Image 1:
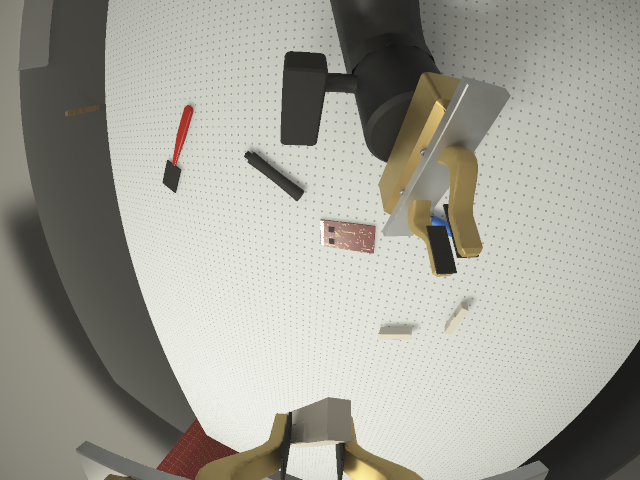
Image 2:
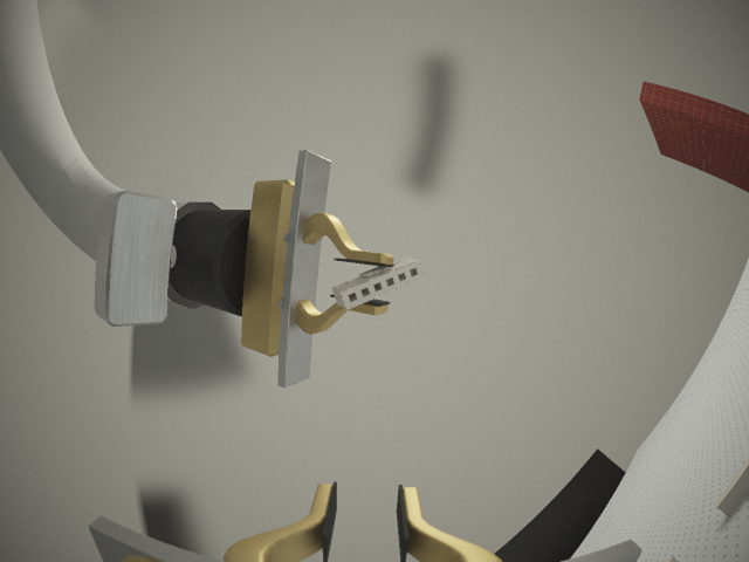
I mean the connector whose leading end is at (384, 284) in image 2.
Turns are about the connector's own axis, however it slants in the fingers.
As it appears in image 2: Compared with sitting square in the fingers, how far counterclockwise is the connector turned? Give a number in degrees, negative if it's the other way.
+26.0
